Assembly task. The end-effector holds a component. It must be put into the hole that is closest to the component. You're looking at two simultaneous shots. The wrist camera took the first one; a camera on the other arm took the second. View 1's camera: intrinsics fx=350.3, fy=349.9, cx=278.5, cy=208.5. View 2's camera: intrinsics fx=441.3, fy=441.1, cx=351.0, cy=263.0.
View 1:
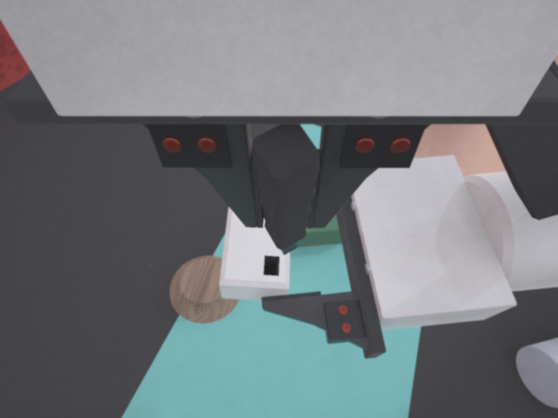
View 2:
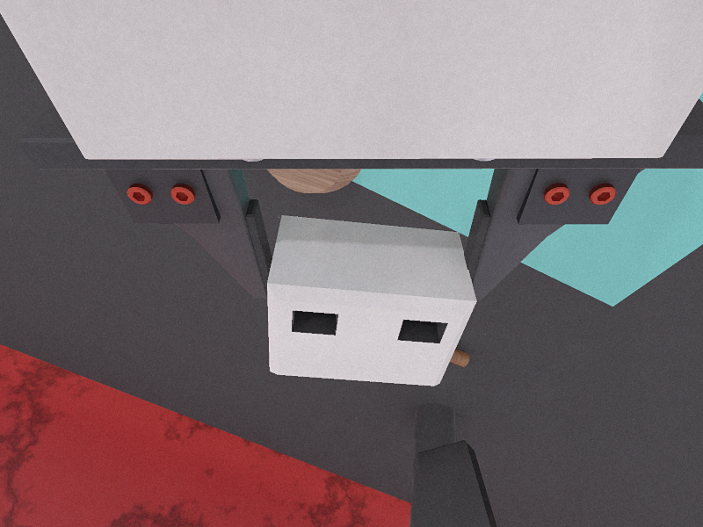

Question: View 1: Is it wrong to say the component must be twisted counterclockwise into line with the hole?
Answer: Yes
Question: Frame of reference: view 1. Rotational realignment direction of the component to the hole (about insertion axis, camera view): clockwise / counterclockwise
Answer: clockwise
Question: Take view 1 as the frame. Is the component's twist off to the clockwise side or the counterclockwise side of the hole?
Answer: counterclockwise
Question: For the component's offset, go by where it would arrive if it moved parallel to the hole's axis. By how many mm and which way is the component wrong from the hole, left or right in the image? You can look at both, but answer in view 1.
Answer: 3.5 mm right
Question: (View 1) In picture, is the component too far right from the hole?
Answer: Yes
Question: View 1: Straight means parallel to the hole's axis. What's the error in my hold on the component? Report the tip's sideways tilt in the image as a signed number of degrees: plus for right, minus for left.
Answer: 4°
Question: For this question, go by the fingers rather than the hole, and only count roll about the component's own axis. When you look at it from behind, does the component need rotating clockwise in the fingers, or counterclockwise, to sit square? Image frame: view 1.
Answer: clockwise
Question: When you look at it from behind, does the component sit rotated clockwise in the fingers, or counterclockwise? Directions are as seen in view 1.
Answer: counterclockwise
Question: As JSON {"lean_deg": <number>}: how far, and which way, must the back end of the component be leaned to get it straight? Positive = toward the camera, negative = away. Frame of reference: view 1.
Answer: {"lean_deg": -9}
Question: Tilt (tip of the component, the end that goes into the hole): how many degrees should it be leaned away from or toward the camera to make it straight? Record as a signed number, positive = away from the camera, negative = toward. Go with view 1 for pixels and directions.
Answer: -9°
